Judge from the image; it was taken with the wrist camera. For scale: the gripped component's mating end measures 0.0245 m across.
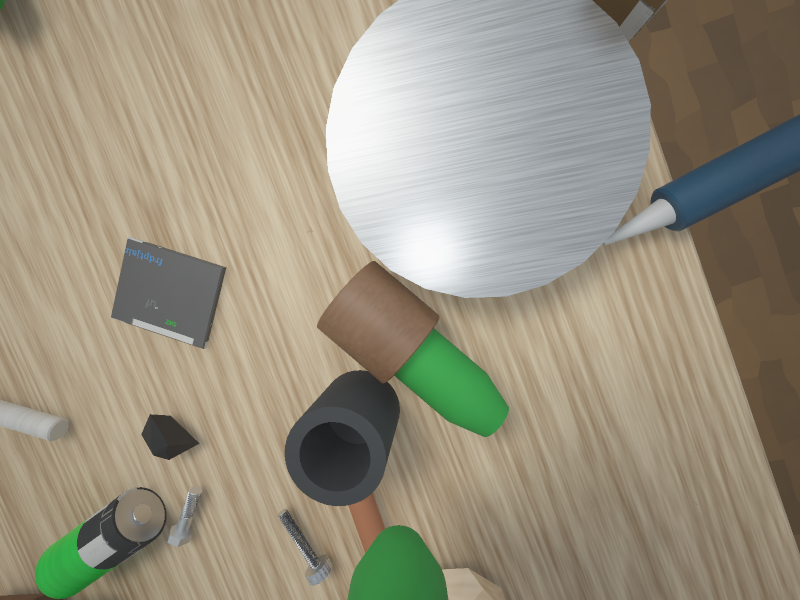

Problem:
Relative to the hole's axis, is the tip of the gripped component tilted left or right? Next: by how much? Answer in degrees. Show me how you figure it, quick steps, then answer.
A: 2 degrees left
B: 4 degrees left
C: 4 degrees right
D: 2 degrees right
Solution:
Tip at [398, 551]
10 mm back along its center line: [398, 576]
If it were straight, that would be at [394, 579]
The difference has a component of 2.6 px right
At about 3.81 px/mm, that's 2.6 / 3.81 = 0.7 mm
Its rear end leans asin(0.7 / 10) = 4° that way, so its tip points left
Answer: B
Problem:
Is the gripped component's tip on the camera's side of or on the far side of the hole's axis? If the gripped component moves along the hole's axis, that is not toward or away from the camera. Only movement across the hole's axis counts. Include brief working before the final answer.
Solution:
Tip at [398, 551], hole at [334, 457]
Gap along the axis ≈ 19.4 mm
Pushed straight in, it lands at [405, 509]
Its miss has a component of 25.3 px away from the camera
Scale that way ≈ 2.73 px/mm
Offset = 25.3 / 2.73 = 9.3 mm
Answer: Far side
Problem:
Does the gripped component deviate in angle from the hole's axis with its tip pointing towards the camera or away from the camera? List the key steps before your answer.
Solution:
Tip at [398, 551]
10 mm back along its center line: [398, 576]
If it were straight, that would be at [394, 579]
The difference has a component of 4.1 px towards the camera
At about 3.42 px/mm, that's 4.1 / 3.42 = 1.2 mm
Its rear end leans asin(1.2 / 10) = 7° that way, so its tip points away from the camera
Answer: Away
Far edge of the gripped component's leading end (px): [390, 577]
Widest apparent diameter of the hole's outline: 73 px
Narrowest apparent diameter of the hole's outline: 67 px
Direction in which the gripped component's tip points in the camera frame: [0.00, 0.00, 1.00]
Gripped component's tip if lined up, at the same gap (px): [316, 490]
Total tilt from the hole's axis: 8 degrees
